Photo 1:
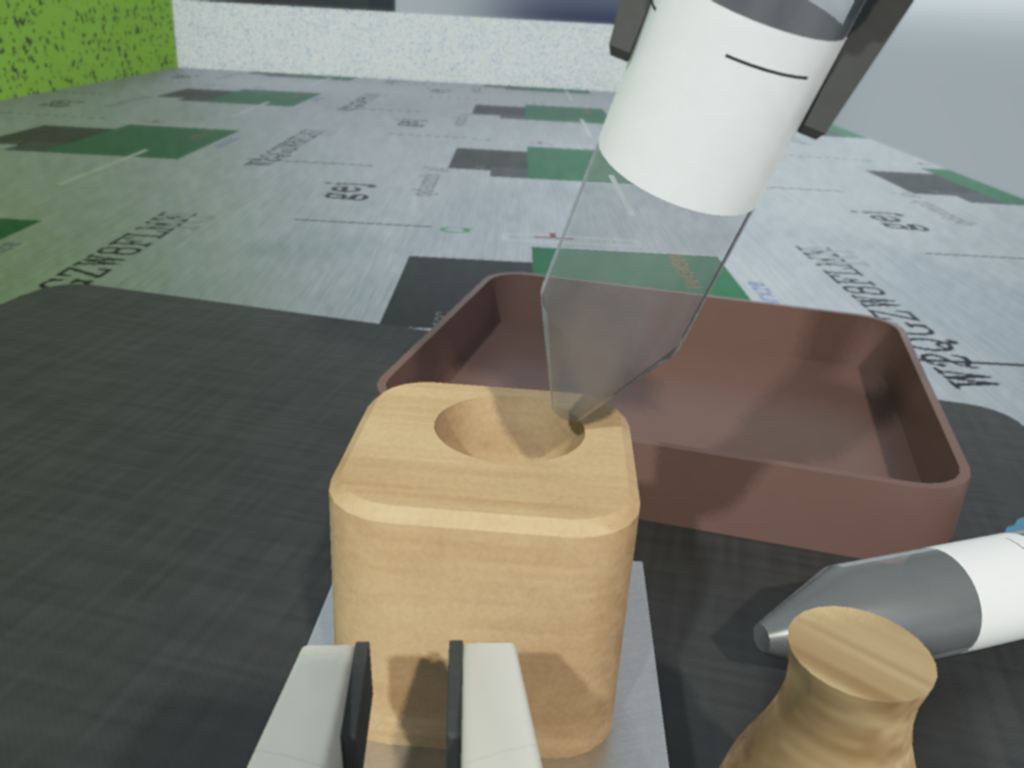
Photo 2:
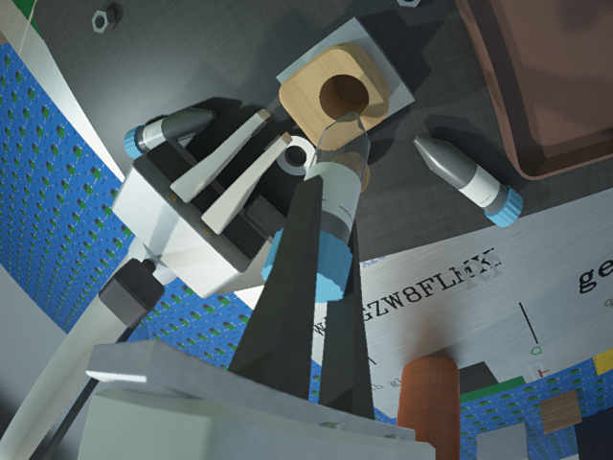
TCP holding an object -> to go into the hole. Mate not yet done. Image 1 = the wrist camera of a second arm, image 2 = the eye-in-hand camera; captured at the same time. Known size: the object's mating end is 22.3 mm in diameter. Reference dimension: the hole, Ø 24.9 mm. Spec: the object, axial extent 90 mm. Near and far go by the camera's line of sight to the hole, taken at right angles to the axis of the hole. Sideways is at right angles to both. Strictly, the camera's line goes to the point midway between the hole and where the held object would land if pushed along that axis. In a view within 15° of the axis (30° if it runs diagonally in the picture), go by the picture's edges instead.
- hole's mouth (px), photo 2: [343, 98]
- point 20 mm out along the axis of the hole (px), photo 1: [516, 311]
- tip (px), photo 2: [353, 116]
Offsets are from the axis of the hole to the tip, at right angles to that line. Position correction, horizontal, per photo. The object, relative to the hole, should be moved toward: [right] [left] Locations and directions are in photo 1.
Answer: Left
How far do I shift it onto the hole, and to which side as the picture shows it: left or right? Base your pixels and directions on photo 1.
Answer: 9.3 mm to the left
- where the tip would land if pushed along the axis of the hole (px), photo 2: [354, 113]
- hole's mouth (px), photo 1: [509, 426]
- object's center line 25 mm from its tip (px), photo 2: [343, 149]
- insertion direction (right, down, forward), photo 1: [-0.05, 0.92, 0.40]
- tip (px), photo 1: [568, 409]
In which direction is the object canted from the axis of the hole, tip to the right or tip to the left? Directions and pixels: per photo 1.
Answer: left
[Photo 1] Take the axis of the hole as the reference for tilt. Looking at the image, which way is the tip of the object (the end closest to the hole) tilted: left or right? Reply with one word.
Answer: left
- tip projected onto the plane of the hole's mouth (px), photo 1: [566, 432]
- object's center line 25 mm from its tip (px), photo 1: [624, 286]
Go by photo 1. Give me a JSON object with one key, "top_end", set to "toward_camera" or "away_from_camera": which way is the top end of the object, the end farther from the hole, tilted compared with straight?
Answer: {"top_end": "toward_camera"}
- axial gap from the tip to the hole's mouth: 4.1 mm
